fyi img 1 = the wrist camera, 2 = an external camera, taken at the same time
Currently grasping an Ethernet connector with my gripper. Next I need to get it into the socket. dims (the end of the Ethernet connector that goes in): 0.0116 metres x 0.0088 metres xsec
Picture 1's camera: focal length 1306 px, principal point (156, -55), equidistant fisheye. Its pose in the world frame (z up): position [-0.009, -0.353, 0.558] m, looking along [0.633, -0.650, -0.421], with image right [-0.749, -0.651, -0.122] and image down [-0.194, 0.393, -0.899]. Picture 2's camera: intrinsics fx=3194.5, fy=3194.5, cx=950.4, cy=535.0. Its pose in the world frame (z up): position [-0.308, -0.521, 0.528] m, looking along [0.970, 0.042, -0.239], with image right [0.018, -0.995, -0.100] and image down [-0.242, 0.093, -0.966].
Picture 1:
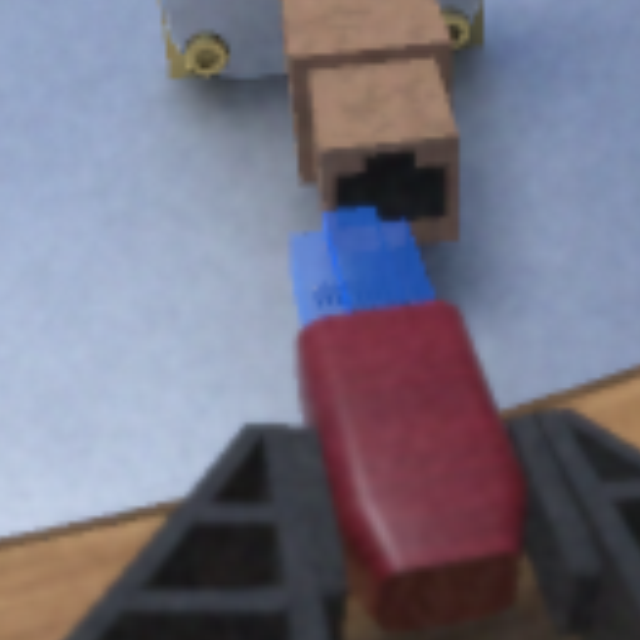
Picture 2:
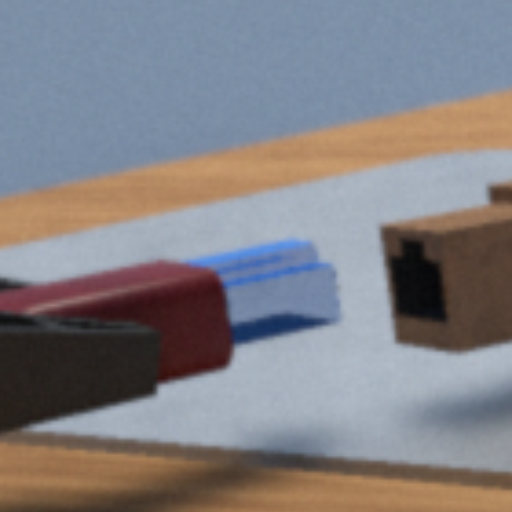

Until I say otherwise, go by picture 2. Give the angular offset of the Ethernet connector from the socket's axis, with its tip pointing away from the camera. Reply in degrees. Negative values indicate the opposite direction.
5

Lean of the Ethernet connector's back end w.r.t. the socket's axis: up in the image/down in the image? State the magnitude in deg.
down, 1°
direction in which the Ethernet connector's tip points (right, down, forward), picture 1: [-0.06, -0.42, 0.91]
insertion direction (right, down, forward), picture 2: [0.78, -0.23, 0.59]
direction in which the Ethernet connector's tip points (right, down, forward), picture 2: [0.72, -0.24, 0.65]
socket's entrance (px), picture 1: (391, 196)
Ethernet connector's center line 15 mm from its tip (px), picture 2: (196, 313)
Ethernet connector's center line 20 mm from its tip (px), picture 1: (389, 390)
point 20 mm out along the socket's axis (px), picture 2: (260, 321)
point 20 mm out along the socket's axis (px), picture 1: (417, 321)
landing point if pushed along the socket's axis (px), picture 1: (338, 190)
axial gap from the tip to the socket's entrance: 1.05 cm

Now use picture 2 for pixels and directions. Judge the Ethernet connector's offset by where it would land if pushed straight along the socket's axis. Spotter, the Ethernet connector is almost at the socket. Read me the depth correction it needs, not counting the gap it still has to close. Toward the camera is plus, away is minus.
+5.3 mm

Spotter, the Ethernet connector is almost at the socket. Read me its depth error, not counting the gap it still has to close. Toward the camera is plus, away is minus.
-5.3 mm
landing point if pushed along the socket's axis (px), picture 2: (392, 272)
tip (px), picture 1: (348, 251)

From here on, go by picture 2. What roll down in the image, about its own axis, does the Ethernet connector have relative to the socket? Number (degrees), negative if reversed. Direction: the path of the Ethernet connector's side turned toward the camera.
2
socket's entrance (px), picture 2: (418, 289)
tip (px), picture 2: (311, 288)

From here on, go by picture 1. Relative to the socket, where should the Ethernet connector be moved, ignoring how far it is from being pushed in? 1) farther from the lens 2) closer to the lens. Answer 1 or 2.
1

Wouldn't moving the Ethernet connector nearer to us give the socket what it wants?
No

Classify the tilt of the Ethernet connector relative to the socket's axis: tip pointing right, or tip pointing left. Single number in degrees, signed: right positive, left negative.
-5

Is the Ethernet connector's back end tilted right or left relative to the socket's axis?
right
